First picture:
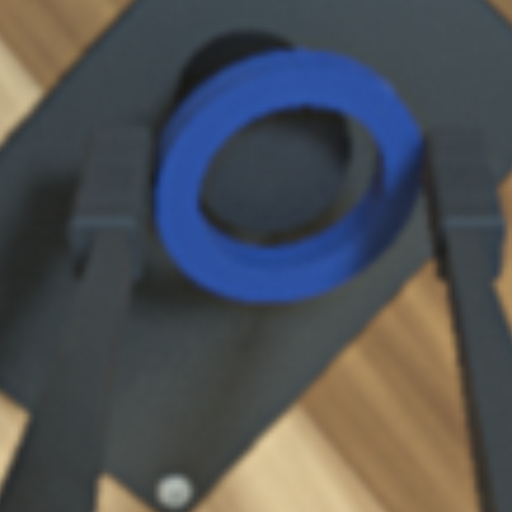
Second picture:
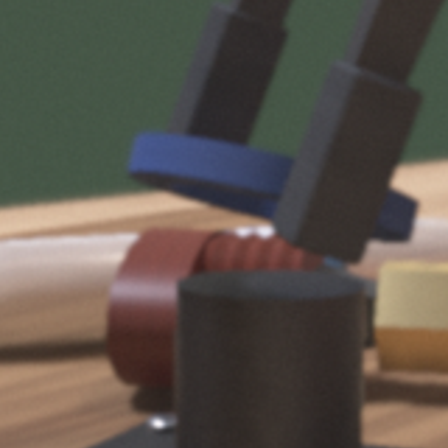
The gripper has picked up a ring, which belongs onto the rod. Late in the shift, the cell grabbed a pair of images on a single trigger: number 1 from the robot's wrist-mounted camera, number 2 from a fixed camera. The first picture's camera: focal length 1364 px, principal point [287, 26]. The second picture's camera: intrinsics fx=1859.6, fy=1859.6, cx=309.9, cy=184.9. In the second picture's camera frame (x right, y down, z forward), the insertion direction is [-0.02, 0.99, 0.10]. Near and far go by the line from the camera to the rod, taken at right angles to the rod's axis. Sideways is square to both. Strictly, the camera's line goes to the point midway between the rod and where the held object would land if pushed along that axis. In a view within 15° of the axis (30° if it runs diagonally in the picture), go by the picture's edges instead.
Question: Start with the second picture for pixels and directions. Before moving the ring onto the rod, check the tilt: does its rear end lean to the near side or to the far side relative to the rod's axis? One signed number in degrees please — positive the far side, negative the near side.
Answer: 12
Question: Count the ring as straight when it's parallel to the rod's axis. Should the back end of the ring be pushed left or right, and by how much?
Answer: Left, 12°
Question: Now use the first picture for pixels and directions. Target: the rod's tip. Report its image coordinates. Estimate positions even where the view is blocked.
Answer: [269, 151]
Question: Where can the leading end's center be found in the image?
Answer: [284, 169]
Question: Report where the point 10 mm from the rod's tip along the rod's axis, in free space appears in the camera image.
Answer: [279, 173]
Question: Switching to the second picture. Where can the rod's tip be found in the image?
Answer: [270, 283]
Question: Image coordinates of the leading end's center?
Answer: [269, 209]
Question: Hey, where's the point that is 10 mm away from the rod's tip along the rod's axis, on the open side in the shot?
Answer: [272, 195]
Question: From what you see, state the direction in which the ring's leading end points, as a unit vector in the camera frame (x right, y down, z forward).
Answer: [-0.23, 0.97, -0.11]
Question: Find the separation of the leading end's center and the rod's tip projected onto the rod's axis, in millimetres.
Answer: 8 mm
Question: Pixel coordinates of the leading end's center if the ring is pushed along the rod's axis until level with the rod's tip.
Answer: [268, 282]
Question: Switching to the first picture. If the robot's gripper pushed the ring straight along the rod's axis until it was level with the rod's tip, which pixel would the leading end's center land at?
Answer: [275, 150]
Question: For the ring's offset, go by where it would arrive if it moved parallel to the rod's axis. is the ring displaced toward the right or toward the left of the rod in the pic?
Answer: toward the right
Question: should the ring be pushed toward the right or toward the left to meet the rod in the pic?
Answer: toward the left
